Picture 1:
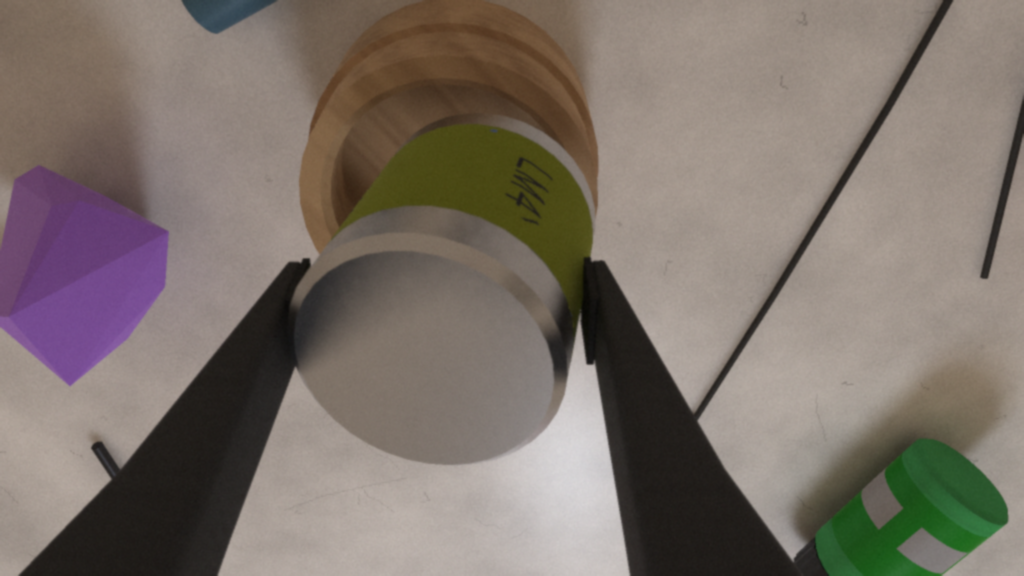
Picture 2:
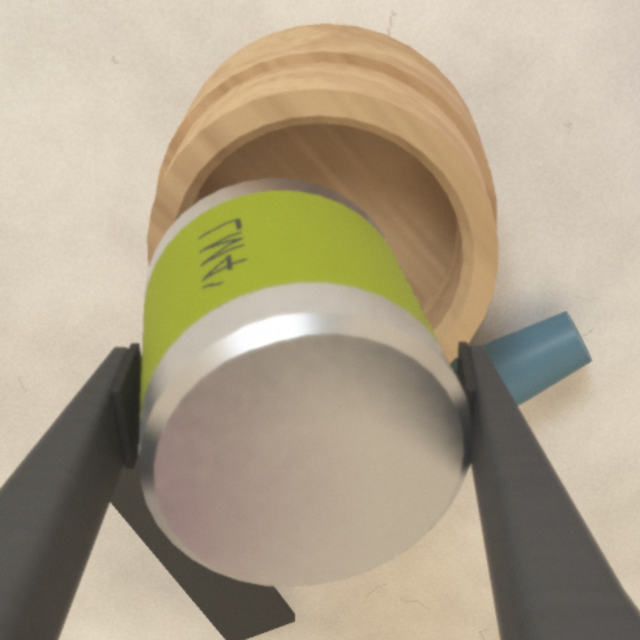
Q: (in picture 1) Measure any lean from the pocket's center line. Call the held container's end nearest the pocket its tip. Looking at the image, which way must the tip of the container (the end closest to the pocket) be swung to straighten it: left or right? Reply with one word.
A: left

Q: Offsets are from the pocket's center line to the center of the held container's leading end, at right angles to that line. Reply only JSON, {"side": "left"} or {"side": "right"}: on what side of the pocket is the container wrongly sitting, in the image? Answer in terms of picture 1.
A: {"side": "right"}

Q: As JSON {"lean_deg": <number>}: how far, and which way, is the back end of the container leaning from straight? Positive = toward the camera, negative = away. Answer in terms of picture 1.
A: {"lean_deg": -1.5}

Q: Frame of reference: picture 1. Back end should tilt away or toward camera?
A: toward

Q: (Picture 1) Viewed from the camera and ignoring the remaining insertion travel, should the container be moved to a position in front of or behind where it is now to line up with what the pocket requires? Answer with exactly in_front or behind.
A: behind

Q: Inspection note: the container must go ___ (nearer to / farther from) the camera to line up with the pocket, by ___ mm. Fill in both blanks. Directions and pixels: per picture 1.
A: Farther from, 3 mm
